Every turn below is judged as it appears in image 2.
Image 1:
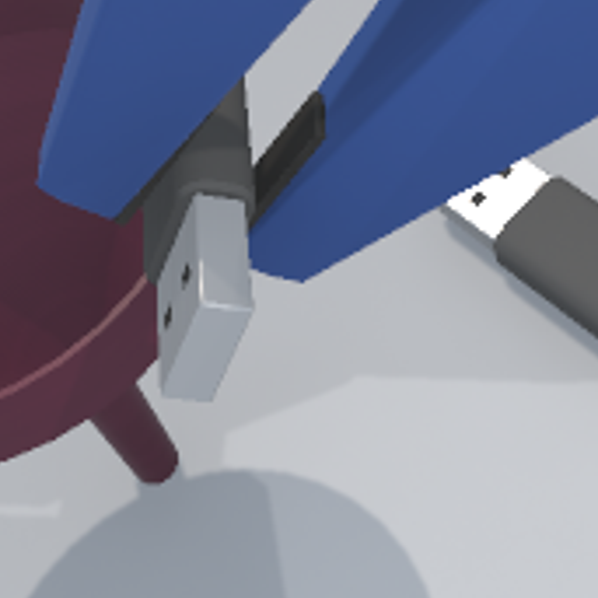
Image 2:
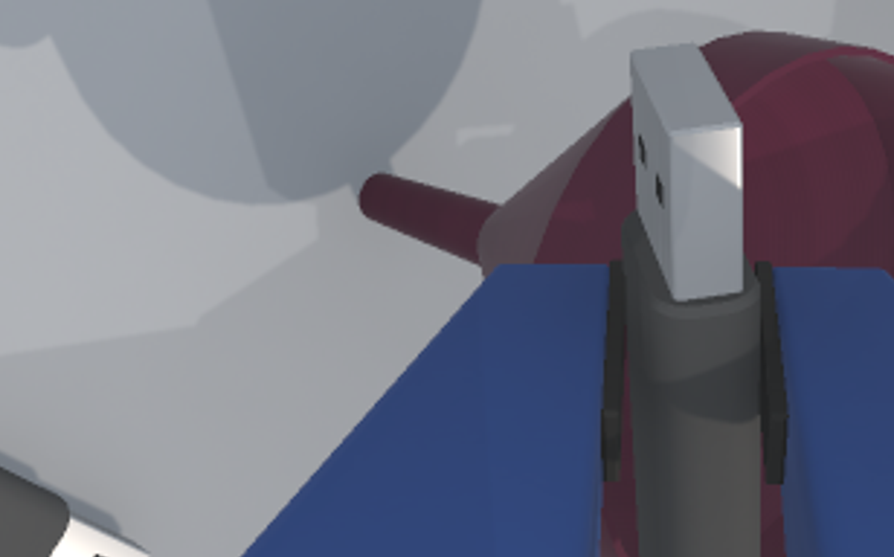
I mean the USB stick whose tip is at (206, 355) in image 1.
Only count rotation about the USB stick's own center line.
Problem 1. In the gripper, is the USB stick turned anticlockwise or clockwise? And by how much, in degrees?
12° anticlockwise
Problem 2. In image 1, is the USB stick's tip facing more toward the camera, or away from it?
toward
